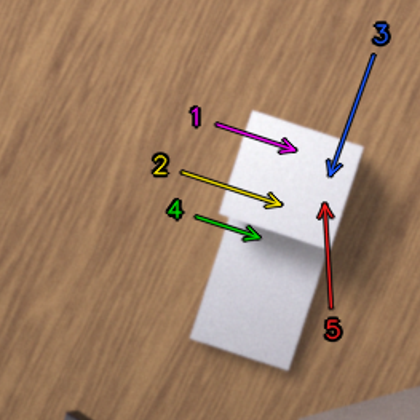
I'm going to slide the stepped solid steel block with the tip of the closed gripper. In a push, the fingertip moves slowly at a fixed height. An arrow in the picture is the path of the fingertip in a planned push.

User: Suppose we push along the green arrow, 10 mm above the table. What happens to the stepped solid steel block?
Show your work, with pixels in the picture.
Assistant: The push goes from (196, 216) to (258, 237).
In the picture, it goes mostly right.
The center of mass is at (285, 209).
The push's line passes below the center of mass.
Pushing right, below the center of mass, turns it counterclockwise.
Answer: It slides, and turns counterclockwise by about 15° (seen from above).
